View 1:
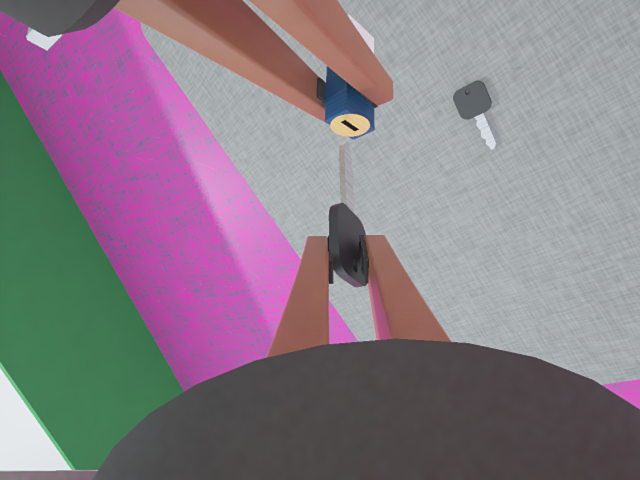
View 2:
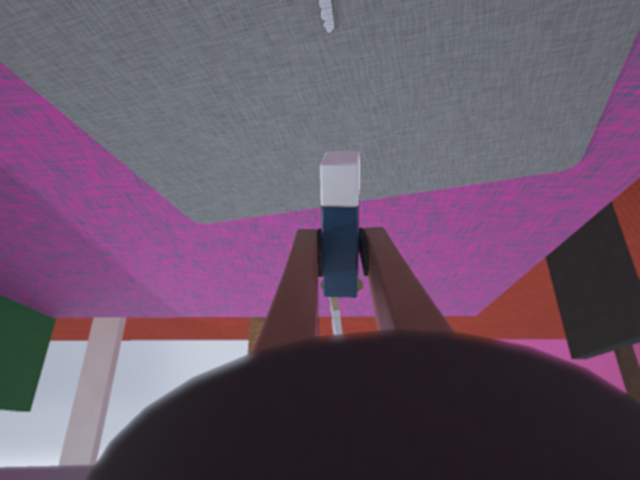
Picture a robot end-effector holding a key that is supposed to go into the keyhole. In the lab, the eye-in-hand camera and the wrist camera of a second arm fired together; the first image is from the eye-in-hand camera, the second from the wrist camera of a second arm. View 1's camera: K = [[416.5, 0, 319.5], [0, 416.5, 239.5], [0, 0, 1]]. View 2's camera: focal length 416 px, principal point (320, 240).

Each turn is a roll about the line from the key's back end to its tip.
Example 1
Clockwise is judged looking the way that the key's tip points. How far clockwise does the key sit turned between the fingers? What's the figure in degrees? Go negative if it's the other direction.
-26

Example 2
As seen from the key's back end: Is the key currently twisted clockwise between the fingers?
No

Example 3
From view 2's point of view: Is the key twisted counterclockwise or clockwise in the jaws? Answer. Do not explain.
Clockwise
